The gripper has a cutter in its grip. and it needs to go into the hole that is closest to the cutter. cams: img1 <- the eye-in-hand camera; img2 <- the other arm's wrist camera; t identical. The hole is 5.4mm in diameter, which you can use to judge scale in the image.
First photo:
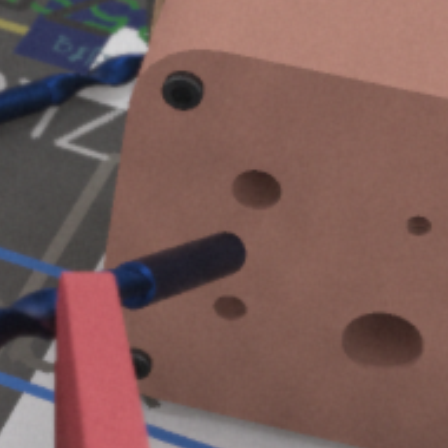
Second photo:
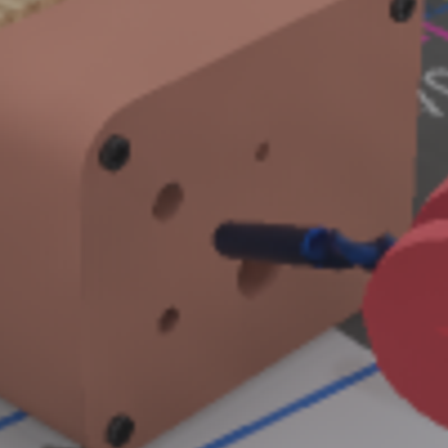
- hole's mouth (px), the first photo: (256, 190)
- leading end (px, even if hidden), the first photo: (226, 252)
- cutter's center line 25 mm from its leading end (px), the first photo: (129, 286)
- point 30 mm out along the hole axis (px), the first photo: (207, 377)
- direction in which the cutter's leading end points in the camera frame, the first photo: [0.49, -0.18, 0.85]
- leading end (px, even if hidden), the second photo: (228, 239)
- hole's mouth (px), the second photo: (168, 202)
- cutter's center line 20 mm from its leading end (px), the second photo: (303, 246)
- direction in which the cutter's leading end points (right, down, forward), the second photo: [-0.38, 0.02, 0.92]
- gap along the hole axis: 11.4 mm
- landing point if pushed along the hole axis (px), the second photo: (160, 206)
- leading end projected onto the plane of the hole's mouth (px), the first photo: (244, 187)
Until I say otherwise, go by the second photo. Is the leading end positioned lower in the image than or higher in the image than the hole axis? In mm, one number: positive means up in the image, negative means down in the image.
-0.8
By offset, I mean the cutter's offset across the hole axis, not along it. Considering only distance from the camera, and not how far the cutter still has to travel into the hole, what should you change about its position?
Move it farther from the camera
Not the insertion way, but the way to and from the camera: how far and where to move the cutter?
1.1 mm farther from the camera
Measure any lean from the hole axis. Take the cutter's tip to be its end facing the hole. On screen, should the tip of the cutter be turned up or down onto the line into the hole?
up
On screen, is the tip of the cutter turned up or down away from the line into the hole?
down
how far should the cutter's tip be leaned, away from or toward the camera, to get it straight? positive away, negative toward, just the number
-31.8°
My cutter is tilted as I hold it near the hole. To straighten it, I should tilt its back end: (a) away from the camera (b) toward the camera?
a
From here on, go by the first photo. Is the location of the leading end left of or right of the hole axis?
left
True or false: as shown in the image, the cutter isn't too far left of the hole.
False
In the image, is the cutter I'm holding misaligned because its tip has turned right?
Yes
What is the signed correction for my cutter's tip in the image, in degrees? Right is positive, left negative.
-18.3°
